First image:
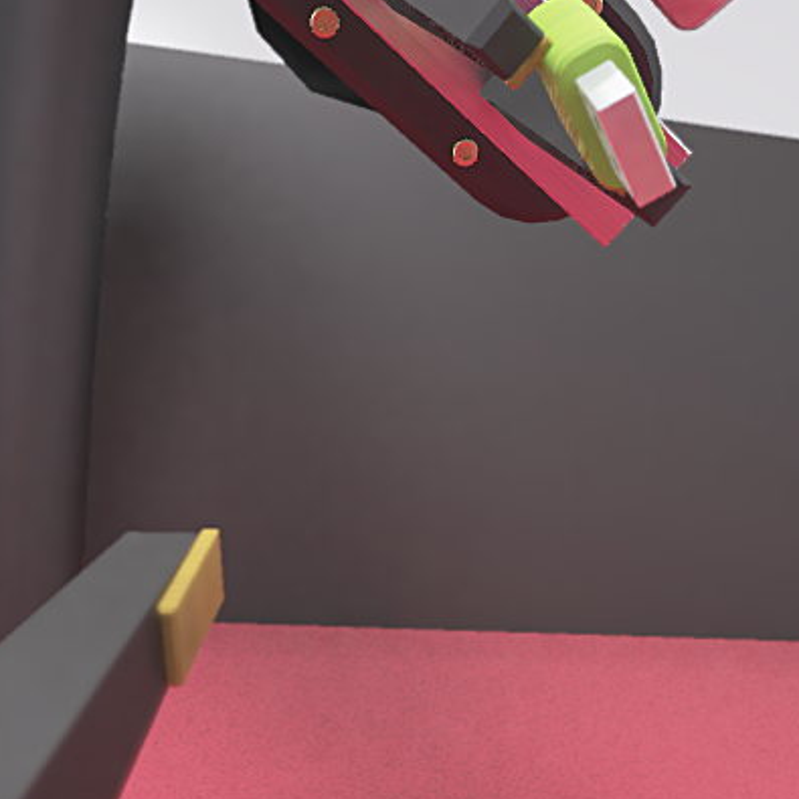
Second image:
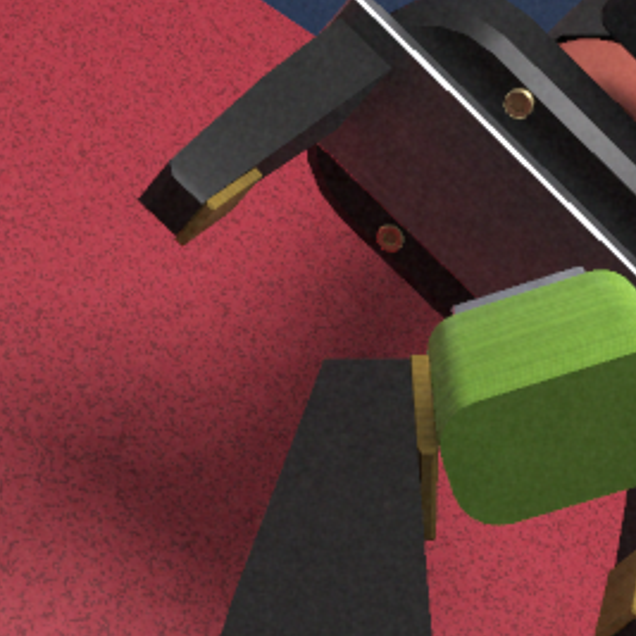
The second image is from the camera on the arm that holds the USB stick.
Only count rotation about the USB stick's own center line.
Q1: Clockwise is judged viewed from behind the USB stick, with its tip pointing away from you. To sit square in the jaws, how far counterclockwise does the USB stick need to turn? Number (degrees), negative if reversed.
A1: -18.8
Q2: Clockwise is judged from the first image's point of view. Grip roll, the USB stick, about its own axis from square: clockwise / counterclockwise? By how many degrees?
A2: 18.8° clockwise
